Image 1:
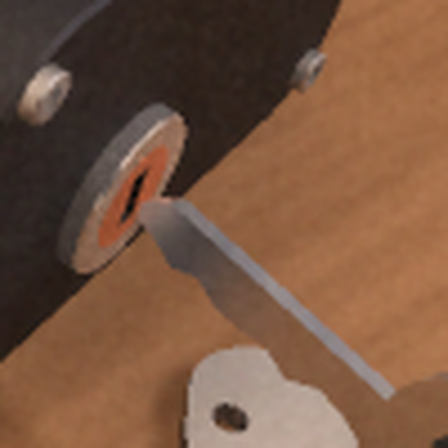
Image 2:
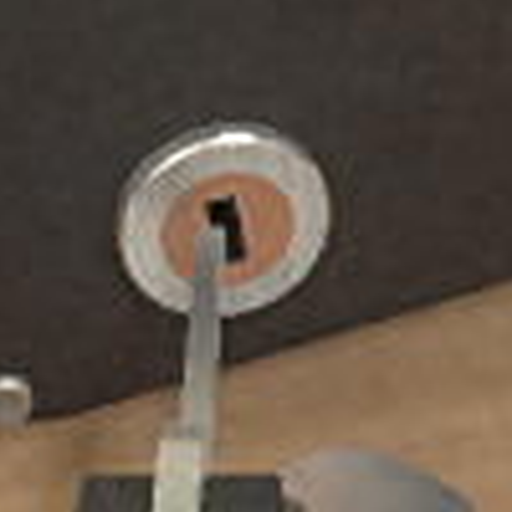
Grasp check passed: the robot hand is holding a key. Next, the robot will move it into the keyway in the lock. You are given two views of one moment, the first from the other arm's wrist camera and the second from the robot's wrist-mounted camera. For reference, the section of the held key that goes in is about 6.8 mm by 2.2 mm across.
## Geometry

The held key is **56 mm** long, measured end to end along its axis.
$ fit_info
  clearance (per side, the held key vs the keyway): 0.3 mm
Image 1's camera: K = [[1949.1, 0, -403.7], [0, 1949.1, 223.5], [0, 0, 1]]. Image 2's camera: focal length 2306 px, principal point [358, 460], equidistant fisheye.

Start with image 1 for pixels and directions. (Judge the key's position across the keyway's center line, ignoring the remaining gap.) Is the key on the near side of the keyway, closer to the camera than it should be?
Yes
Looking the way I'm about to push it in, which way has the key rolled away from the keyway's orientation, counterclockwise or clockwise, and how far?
Clockwise, 10°.
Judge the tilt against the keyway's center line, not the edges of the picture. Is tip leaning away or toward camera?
away
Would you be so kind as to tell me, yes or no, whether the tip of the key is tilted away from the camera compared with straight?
Yes
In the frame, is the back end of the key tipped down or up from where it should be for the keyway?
down
